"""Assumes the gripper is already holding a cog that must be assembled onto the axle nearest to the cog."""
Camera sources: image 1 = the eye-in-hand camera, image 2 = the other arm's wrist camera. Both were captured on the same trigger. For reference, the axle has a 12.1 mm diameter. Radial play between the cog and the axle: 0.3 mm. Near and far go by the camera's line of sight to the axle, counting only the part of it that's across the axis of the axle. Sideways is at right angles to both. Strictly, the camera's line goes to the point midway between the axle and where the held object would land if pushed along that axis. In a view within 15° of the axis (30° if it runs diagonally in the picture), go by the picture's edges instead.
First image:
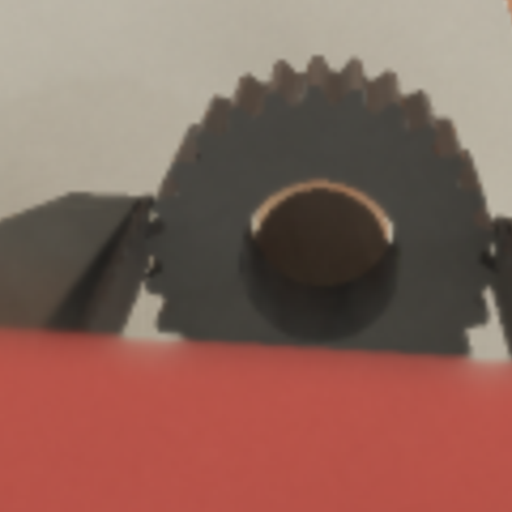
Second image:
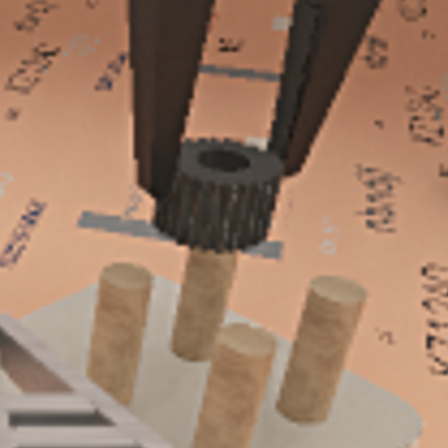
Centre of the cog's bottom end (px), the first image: [322, 213]
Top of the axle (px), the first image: [320, 257]
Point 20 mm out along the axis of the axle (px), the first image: [317, 318]
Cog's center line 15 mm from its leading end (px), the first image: [320, 254]
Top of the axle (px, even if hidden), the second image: [217, 233]
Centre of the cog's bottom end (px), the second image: [209, 226]
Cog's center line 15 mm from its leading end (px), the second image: [220, 170]
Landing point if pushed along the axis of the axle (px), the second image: [209, 226]
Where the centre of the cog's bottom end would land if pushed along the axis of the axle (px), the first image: [322, 213]
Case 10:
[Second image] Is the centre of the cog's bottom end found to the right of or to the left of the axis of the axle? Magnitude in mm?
Left, 2.3 mm
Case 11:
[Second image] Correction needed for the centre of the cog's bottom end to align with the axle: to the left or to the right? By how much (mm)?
Right, 2.3 mm
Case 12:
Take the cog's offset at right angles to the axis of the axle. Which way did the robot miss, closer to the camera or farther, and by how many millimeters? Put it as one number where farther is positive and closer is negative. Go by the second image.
+3.1 mm
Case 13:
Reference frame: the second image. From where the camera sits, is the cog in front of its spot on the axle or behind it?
behind
